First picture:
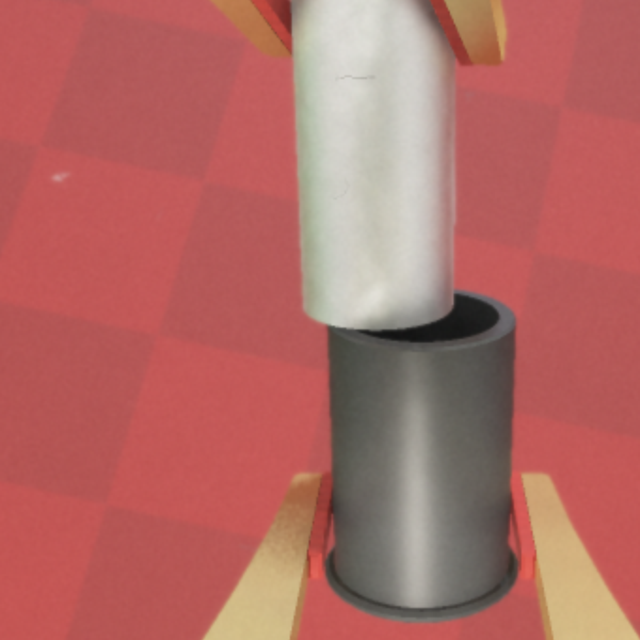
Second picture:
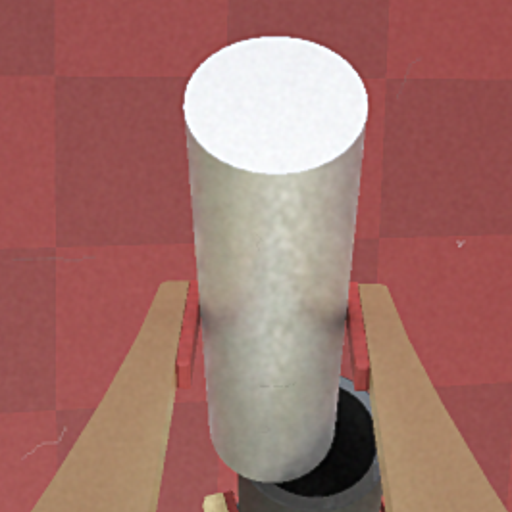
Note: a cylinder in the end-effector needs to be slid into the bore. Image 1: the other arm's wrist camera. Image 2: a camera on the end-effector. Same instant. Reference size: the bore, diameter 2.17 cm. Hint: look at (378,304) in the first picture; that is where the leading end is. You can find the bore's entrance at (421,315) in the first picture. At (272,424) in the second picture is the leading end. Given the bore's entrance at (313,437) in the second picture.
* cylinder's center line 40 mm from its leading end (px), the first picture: (373,11)
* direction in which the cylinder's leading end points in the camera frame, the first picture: [0.00, 0.93, 0.38]
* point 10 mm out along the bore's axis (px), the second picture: (315,410)
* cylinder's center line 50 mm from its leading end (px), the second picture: (273,259)
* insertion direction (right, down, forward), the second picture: [0.00, 0.60, 0.80]
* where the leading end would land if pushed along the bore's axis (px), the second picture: (272,424)
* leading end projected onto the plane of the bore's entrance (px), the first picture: (378,305)
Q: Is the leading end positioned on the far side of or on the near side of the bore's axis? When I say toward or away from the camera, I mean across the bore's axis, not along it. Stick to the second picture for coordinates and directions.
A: far side
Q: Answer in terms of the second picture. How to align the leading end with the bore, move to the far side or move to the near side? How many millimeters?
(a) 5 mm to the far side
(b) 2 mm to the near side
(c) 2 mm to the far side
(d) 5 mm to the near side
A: b
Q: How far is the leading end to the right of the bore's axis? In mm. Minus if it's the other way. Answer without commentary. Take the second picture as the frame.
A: -7
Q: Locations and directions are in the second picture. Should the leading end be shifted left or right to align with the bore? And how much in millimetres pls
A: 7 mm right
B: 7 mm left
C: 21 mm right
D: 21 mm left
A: A
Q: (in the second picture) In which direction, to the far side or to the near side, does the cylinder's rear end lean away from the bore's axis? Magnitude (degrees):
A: 0°
